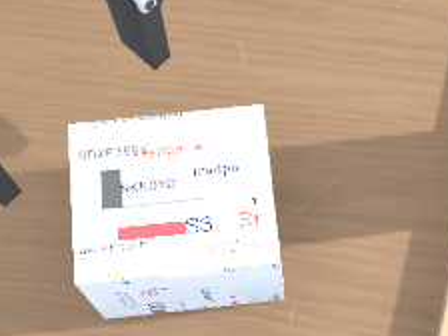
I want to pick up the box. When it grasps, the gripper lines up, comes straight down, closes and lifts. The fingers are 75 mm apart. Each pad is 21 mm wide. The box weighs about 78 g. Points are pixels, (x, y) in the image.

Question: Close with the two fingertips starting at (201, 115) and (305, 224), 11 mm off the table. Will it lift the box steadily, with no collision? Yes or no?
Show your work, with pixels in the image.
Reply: Way in: clear.
The fingers overlap it by 41 mm from their tips.
They meet a corner or a slope.
That's too steep for friction to hold.
Answer: No
